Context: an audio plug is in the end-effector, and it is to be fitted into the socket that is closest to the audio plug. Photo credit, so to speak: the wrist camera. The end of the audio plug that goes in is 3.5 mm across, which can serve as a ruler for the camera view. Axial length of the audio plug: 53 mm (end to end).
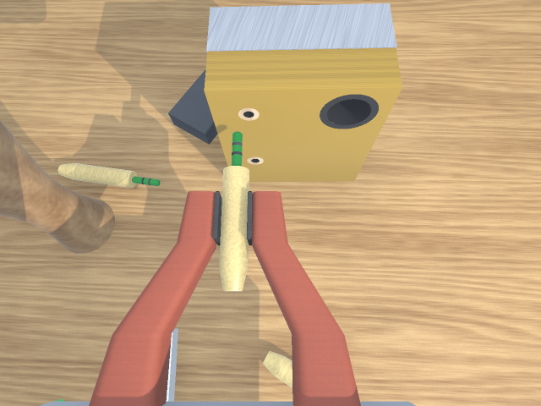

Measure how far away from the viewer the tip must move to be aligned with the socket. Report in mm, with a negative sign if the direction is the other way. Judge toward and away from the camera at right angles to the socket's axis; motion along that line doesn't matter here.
-3
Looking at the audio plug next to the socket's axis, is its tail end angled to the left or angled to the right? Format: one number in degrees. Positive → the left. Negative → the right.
-0.4
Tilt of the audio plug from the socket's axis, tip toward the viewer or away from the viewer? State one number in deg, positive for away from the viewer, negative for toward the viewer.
-4.2
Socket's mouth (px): [248, 114]
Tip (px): [237, 133]
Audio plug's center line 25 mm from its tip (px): [235, 202]
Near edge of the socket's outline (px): [248, 111]
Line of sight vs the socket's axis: 54.9°
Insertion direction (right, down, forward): [0.00, -0.94, 0.35]
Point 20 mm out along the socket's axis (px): [247, 166]
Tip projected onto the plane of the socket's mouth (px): [238, 118]
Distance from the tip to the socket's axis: 4 mm
